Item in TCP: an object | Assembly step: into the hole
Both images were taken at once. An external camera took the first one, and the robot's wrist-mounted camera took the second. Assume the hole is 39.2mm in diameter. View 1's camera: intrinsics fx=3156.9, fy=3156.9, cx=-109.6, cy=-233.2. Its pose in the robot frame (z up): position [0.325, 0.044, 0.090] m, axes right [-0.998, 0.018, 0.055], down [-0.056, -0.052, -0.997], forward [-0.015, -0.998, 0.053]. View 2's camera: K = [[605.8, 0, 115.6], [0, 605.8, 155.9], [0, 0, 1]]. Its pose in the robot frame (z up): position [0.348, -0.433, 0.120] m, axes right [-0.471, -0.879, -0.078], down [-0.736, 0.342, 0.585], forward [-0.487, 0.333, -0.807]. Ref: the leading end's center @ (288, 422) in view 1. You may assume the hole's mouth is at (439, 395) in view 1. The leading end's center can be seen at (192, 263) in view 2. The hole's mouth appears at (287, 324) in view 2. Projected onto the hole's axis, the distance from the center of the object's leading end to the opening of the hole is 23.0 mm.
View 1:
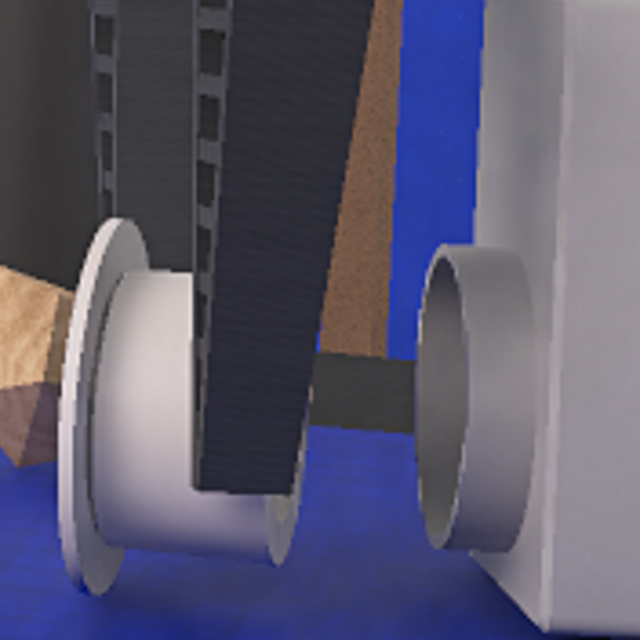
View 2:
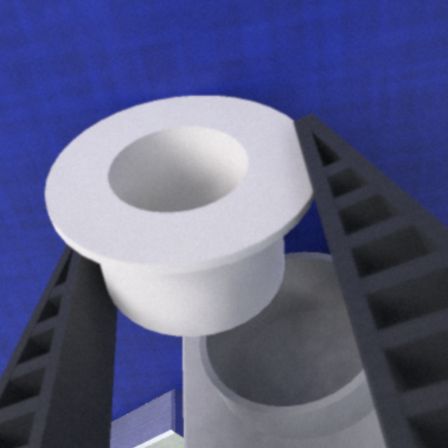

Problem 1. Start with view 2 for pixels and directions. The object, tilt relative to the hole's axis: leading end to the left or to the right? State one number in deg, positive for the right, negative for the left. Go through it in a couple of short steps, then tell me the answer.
Leading end at (192, 263)
20 mm back along its center line: (180, 192)
If it were straight, that would be at (153, 197)
The difference has a component of 26.8 px to the right
At about 5.02 px/mm, that's 26.8 / 5.02 = 5.3 mm
Its rear end leans asin(5.3 / 20) = 15° that way, so its leading end points to the left
Final answer: -15
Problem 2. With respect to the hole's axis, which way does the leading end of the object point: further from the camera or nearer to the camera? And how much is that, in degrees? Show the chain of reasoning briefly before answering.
If it were straight, the object would be seen about 48° from end-on
It's seen about 44° from end-on
Its rear end leans 48 - 44 = 4° nearer to the camera, so its leading end points further from the camera
Final answer: further, 4 degrees
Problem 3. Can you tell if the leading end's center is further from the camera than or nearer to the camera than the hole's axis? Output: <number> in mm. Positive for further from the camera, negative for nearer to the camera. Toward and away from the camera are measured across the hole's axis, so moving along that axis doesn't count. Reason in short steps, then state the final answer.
View 2: leading end at (192, 263), hole at (287, 324)
View 1: leading end at (288, 422), hole at (439, 395)
Let g be the gap along the axis, d the offset away from view 2's camera, and s the offset to the right in view 2
s ≈ -11.6 mm
In view 2 it looks 19.5 mm out along the axis: 0.64 g + 0.77 d + 0.05 s = 19.5
In view 1 it looks 20.5 mm out along the axis: 0.98 g - 0.03 d + 0.17 s = 20.5
Solving: g = 23.1 mm, d = 6.8 mm
Final answer: 6.8
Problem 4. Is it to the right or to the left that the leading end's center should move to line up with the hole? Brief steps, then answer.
Leading end at (192, 263), hole at (287, 324)
Gap along the axis ≈ 23.0 mm
Pushed straight in, it lands at (231, 327)
Its miss has a component of 50.6 px to the left
Scale that way ≈ 4.36 px/mm
Offset = 50.6 / 4.36 = 11.6 mm
Final answer: right
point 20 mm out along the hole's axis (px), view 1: (299, 387)
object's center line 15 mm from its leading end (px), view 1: (181, 412)
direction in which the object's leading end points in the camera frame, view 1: [0.96, 0.04, -0.28]
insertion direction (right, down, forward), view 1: [1.00, 0.06, 0.00]
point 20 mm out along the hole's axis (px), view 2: (257, 266)
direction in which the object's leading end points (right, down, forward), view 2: [0.19, 0.80, 0.57]
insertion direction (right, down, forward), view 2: [0.45, 0.74, 0.49]
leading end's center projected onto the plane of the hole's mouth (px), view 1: (455, 432)
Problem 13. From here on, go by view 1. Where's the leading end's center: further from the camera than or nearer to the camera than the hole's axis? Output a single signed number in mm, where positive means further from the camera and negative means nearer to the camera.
-12.6
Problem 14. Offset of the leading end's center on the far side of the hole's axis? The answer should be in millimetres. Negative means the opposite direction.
-12.6
